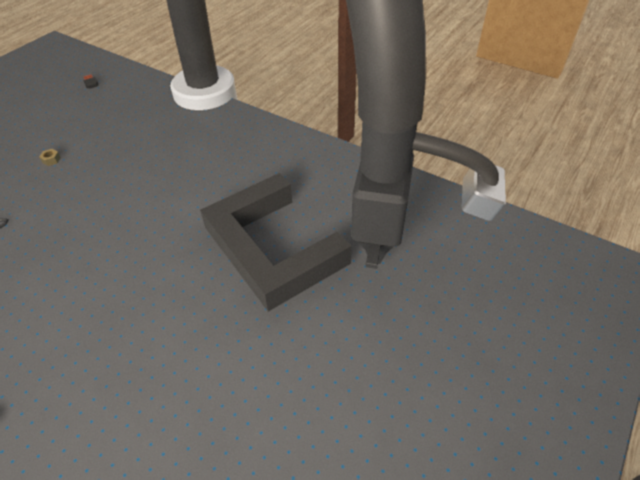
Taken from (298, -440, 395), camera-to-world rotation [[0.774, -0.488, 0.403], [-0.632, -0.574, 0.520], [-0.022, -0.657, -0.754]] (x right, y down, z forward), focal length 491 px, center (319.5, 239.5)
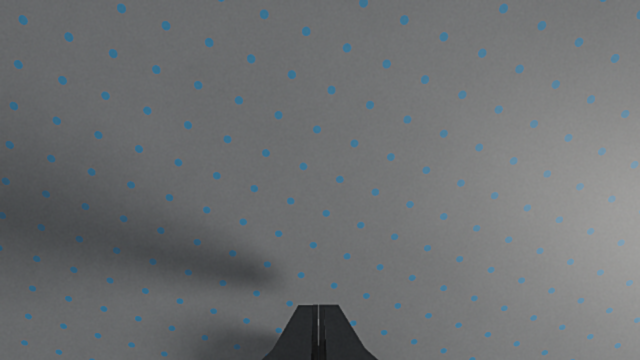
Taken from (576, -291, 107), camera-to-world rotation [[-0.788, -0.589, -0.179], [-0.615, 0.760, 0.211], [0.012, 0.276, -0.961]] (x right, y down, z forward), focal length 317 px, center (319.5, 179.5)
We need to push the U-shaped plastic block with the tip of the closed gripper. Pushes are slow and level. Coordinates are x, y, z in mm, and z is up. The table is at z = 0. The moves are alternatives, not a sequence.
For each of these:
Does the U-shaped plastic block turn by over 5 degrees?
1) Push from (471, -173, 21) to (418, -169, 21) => Yes
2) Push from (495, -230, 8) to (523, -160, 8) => Yes
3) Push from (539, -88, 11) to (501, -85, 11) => Yes
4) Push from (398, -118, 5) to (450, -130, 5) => Yes
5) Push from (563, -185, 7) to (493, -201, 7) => Yes
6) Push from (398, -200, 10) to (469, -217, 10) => Yes
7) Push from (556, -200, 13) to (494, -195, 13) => Yes
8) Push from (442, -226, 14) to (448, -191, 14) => No
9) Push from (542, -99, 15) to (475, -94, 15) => Yes
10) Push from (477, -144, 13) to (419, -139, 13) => No
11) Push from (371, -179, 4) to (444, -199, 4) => Yes
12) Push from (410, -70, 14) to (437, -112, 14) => Yes
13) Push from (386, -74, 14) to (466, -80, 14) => Yes
